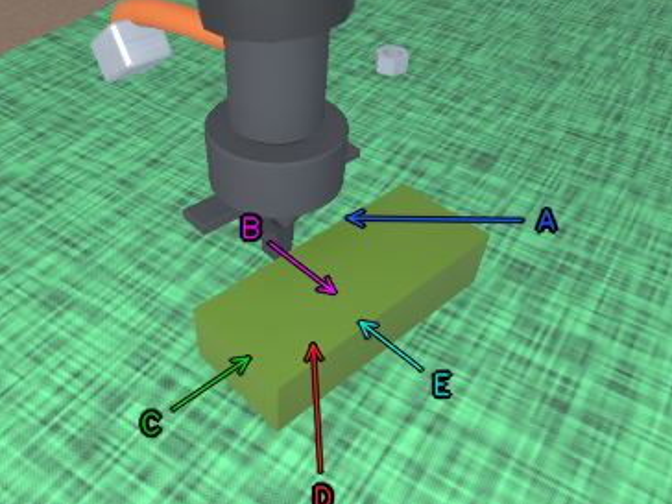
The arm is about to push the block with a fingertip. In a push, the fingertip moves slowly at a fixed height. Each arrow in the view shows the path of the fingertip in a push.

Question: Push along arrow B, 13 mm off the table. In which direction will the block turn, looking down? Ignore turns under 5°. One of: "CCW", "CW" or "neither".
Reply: neither
